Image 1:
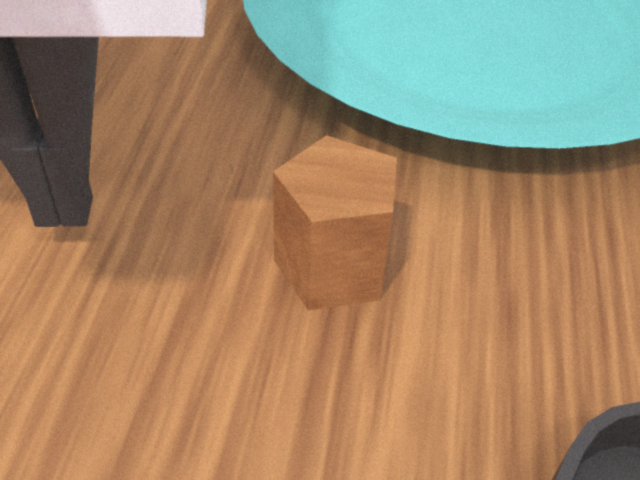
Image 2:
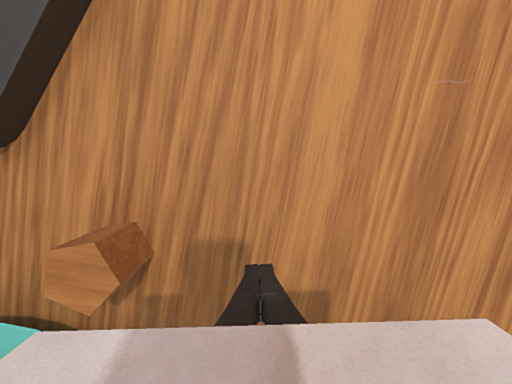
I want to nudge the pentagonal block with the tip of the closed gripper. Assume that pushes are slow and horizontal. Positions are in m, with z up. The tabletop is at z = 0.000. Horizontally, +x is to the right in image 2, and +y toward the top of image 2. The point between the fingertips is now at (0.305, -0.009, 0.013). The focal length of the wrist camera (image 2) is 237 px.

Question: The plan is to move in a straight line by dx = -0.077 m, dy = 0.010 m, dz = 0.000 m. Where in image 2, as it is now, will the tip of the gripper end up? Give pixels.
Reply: (127, 259)

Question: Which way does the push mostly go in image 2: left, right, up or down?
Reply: left

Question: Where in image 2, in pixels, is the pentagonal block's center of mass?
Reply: (104, 261)

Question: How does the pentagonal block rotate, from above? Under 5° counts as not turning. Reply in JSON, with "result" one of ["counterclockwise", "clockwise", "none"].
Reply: {"result": "none"}
